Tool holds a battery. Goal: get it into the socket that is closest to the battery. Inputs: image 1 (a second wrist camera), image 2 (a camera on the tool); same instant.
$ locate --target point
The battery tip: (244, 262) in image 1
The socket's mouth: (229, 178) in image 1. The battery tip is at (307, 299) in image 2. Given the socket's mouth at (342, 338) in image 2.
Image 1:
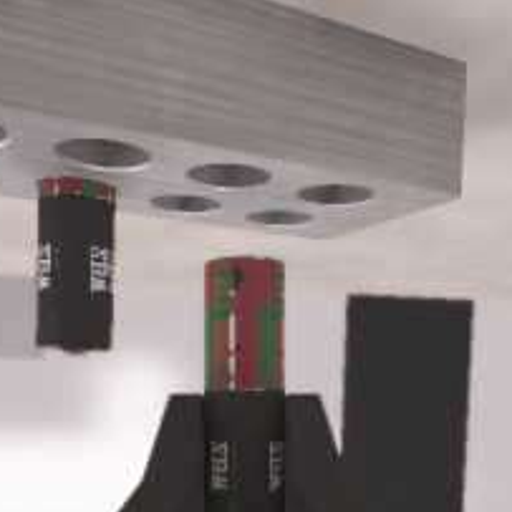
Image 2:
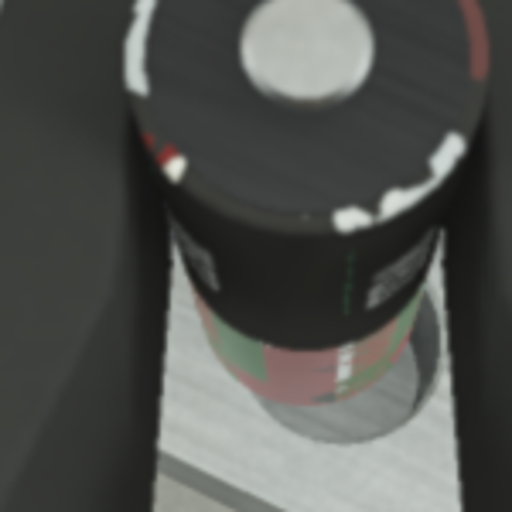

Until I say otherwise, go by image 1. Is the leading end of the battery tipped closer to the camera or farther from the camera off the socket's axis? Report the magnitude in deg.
0°

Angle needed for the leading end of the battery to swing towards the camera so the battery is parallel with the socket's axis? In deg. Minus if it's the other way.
0

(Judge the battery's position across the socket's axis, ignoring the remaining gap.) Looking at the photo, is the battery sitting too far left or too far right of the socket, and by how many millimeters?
Too far right, 3 mm

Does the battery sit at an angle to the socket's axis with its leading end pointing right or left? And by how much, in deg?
Left, 2°

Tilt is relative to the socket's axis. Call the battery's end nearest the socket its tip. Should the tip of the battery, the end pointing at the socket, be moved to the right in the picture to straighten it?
Yes
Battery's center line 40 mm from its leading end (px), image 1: (244, 488)
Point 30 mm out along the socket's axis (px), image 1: (224, 350)
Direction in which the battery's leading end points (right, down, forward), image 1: [0.00, -1.00, -0.05]
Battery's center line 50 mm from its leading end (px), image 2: (307, 54)
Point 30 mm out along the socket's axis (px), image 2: (369, 248)
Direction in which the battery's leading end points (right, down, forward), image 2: [0.00, 0.26, 0.97]
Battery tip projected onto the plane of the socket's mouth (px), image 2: (300, 337)
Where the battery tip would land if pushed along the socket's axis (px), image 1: (247, 178)

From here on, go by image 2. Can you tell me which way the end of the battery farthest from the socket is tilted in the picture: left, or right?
Left

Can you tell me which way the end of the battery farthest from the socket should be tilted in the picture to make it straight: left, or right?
Right
